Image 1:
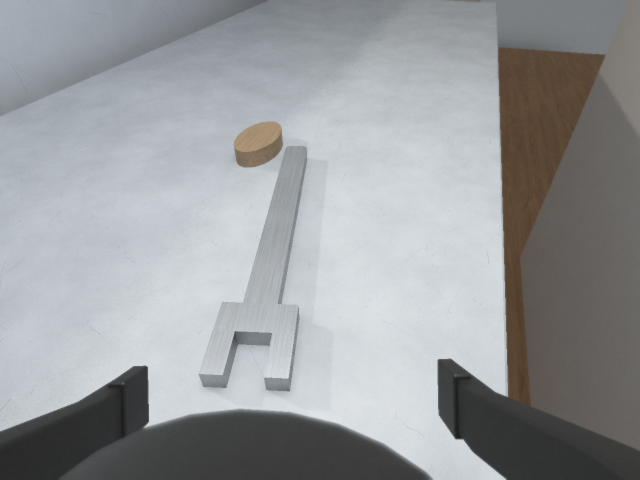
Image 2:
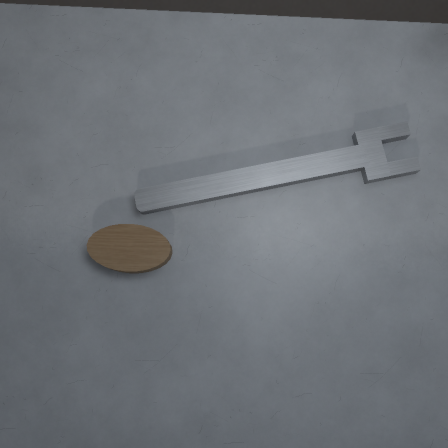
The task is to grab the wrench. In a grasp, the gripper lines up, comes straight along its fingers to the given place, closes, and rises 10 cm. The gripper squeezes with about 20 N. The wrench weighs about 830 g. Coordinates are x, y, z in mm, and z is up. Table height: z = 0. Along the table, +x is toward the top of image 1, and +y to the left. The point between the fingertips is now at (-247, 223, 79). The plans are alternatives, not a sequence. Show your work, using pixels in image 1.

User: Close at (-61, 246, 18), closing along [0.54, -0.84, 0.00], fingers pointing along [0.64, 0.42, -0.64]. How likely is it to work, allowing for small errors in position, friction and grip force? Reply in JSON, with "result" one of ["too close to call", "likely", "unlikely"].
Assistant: Open fingertips: (220, 244) and (335, 200)
Their height above the table: 18 mm
Way in: clear.
The fingers overlap it by 5 mm from their tips.
They meet a corner or a slope.
That's too steep for friction to hold.
Answer: {"result": "unlikely"}

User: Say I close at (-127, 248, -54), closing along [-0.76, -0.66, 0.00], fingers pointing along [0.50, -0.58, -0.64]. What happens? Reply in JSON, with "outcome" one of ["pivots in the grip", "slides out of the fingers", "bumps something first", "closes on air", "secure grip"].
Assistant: Open fingertips: (243, 301) and (322, 384)
Their height above the table: -54 mm
Way in: a finger hits the table at (137, 307).
Answer: {"outcome": "bumps something first"}

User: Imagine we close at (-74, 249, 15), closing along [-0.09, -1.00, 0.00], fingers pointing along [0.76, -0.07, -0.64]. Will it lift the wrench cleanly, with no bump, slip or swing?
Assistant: Open fingertips: (211, 230) and (343, 237)
Their height above the table: 15 mm
Way in: clear.
The fingers overlap it by 10 mm from their tips.
Width at the pads: 23 mm
Once gripped, the pads press on it head-on.
Weight: about 830 g
Center of mass: (277, 240)
The pads can hold that.
Answer: Yes.
